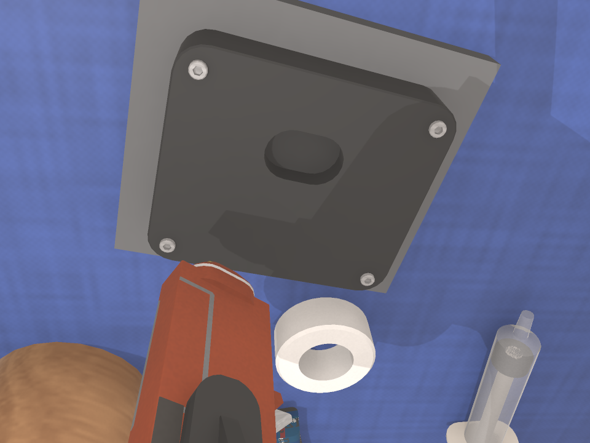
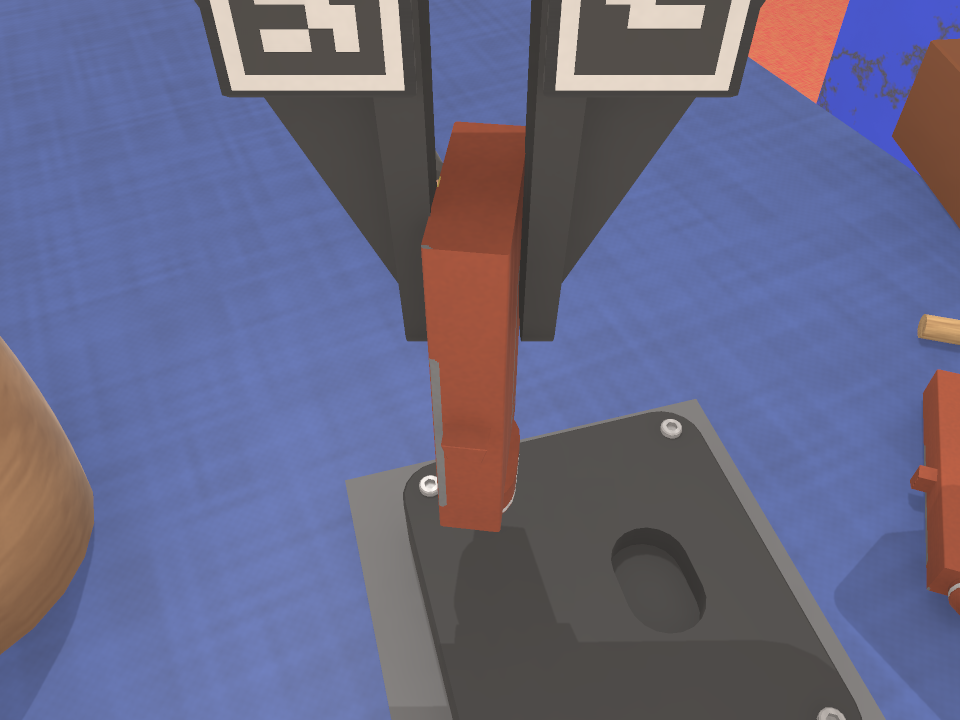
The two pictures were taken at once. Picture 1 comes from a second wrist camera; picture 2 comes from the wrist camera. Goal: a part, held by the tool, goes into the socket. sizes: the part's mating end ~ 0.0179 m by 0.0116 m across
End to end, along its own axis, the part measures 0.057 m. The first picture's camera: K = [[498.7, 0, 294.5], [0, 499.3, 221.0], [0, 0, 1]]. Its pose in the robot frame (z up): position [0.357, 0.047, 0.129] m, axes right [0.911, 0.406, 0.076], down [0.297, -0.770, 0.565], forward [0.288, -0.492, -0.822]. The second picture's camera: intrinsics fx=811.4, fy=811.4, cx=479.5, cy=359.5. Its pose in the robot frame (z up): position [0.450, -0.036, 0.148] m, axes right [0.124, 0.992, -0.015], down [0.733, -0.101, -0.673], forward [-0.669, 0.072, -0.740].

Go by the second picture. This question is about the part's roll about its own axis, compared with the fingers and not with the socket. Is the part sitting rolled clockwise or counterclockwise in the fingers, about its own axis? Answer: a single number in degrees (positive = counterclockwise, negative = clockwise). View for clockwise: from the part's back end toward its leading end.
-7
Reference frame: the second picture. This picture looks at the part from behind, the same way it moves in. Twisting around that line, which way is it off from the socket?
Clockwise.
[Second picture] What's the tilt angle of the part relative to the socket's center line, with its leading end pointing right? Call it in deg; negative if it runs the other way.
-1
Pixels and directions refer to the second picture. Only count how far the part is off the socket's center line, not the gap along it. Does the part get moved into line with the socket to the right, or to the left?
right
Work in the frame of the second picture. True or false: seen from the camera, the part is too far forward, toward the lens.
False
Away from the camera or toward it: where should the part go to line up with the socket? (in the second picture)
Toward it
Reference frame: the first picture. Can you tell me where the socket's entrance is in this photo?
(304, 158)
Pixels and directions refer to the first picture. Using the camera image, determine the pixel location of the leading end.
(218, 279)
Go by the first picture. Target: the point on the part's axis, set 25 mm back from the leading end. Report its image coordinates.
(211, 362)
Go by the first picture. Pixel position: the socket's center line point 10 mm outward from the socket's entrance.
(308, 178)
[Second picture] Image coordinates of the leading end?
(479, 484)
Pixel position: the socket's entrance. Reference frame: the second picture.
(657, 578)
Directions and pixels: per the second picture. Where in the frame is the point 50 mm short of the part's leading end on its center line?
(479, 236)
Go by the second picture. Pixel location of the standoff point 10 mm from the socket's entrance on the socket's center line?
(667, 548)
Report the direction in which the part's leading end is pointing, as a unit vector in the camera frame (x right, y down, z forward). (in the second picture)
[0.00, 0.68, 0.74]
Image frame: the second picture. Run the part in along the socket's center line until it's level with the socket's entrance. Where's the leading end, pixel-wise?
(481, 540)
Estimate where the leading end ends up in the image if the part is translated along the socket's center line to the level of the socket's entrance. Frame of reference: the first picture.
(221, 235)
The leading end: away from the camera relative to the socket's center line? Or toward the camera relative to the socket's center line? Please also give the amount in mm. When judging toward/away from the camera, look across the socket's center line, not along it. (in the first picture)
away, 21.8 mm
